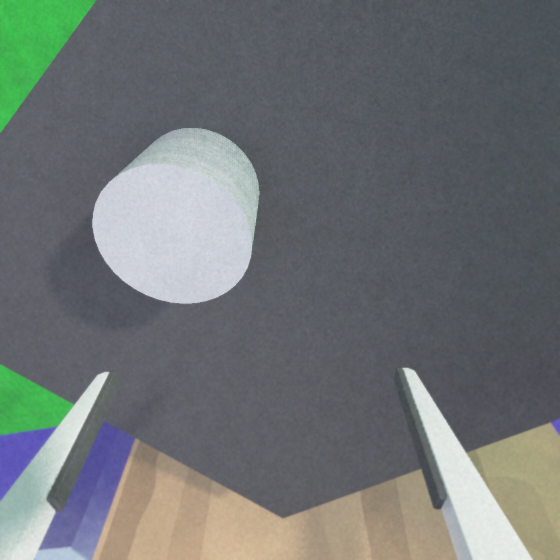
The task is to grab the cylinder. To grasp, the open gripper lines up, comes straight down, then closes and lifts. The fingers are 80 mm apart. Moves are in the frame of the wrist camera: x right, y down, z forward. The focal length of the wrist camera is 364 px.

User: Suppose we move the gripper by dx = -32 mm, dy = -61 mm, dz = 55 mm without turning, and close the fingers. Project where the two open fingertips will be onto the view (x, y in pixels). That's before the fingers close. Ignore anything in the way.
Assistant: (100, 206) and (281, 202)

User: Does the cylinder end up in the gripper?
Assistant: Yes.

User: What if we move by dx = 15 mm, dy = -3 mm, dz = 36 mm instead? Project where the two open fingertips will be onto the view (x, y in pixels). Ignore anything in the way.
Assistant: (196, 345) and (403, 342)

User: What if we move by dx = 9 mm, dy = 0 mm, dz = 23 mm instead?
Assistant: (172, 359) and (398, 356)
